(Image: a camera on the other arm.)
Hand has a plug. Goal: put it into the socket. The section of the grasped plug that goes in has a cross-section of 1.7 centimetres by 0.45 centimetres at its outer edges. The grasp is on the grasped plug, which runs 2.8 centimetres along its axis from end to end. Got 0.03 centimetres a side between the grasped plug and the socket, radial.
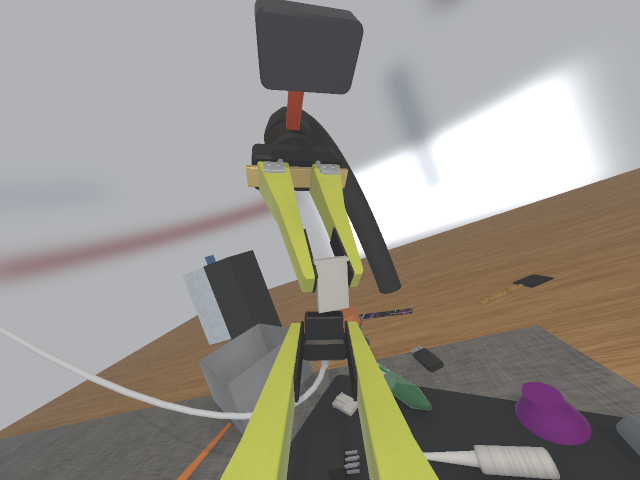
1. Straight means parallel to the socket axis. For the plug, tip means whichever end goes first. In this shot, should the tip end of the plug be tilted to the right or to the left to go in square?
It should be tilted to the left.
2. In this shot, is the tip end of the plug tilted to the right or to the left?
It's tilted to the right.
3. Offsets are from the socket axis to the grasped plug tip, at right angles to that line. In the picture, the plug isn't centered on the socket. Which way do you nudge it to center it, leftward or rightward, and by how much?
Leftward, 5 mm
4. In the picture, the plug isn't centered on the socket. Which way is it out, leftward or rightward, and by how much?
Rightward, 5 mm
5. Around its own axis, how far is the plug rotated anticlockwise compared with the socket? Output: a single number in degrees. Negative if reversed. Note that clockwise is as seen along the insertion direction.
15
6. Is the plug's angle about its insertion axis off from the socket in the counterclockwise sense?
Yes.
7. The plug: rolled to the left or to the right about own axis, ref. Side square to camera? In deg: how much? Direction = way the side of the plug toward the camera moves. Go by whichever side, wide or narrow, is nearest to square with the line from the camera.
17 deg right
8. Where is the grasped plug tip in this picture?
(333, 309)
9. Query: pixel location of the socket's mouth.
(323, 314)
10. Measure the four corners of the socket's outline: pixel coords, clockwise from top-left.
(308, 312), (339, 311), (340, 316), (307, 316)
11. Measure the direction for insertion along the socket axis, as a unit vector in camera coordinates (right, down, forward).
[0.03, 0.99, 0.10]
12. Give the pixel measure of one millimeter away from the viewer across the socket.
0.8
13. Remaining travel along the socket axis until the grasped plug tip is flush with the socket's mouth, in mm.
3 mm
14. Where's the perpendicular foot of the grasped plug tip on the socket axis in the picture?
(323, 309)
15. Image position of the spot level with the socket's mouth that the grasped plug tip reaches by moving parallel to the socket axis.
(333, 313)
